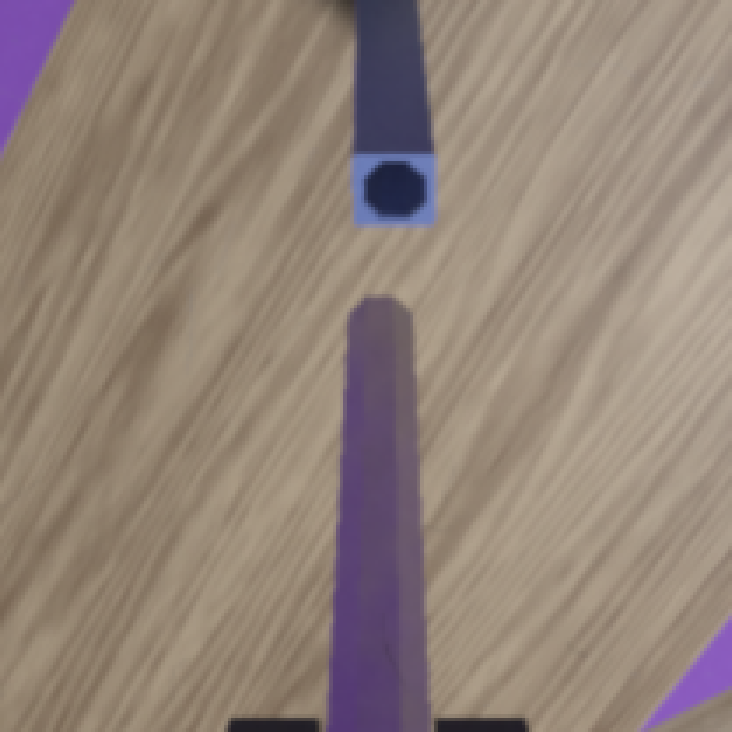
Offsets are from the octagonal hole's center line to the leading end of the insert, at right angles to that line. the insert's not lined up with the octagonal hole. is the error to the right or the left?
to the left
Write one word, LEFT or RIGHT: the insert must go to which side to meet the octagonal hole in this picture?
RIGHT
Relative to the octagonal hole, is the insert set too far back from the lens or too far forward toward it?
Too far forward toward the lens, 1 mm.
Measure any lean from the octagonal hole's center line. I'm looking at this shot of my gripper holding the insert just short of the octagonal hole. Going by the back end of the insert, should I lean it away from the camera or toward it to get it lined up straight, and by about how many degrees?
Away from the camera, 4°
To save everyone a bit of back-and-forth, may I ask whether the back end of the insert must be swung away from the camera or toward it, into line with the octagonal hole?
Away
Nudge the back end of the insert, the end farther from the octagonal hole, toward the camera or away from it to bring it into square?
Away from it
